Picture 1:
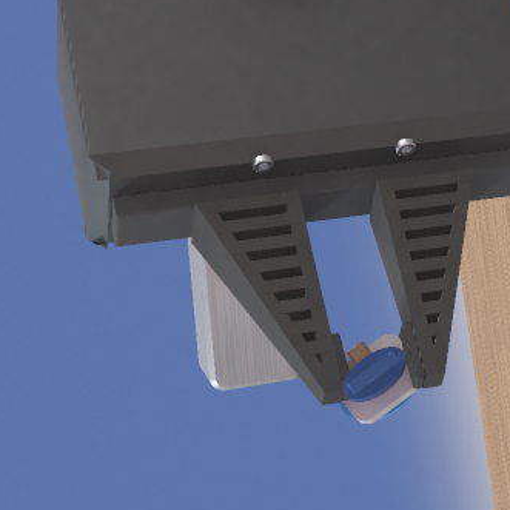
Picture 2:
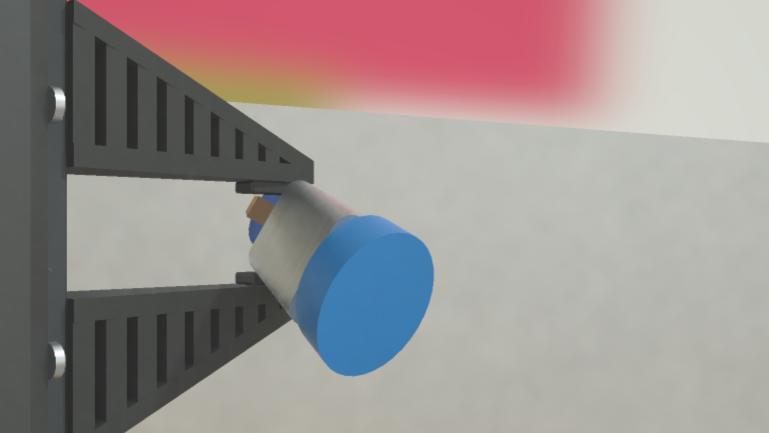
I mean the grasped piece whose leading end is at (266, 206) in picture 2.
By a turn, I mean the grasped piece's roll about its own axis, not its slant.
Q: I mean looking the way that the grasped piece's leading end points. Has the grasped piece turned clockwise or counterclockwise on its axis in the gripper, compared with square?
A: clockwise
